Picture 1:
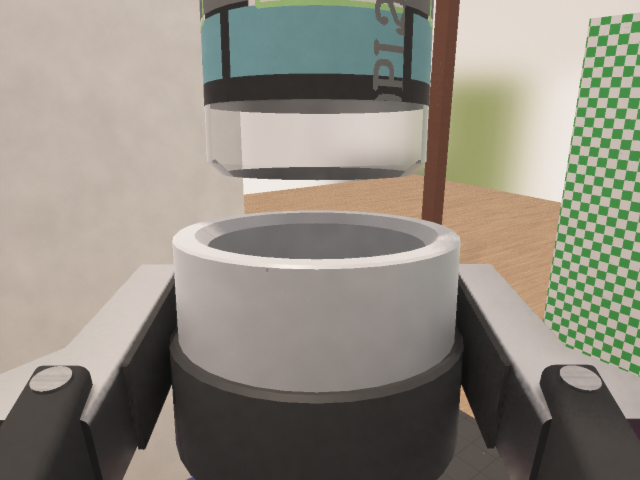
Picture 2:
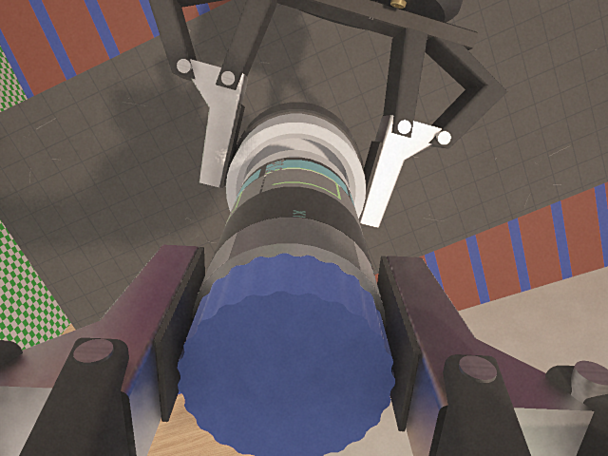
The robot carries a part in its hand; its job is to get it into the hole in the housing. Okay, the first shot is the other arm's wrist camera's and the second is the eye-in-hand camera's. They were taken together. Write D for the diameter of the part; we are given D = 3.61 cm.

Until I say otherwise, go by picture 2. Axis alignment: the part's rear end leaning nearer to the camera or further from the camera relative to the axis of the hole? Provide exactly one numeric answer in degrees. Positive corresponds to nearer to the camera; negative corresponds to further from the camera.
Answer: 0
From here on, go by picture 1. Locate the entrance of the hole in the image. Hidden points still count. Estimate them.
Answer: (316, 230)
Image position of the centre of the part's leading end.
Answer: (316, 172)
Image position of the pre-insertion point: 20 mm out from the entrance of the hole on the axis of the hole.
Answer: (316, 111)
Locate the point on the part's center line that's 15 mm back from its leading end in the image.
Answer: (316, 79)
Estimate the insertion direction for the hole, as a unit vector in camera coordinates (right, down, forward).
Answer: [0.00, 0.98, 0.21]
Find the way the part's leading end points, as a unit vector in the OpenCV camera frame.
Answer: [0.00, 0.98, 0.21]
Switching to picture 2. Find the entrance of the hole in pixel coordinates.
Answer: (295, 193)
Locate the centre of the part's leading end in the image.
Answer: (295, 203)
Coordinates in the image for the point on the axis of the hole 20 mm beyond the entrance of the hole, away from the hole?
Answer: (294, 214)
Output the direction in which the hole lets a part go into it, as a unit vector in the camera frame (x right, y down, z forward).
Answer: [0.00, -0.40, 0.92]
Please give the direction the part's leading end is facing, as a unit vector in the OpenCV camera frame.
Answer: [0.00, -0.40, 0.92]
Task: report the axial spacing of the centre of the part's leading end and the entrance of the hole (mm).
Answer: 10.0
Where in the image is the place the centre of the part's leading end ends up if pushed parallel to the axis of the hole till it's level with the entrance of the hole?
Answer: (295, 193)
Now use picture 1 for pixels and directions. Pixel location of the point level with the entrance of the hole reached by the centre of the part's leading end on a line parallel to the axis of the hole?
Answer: (316, 230)
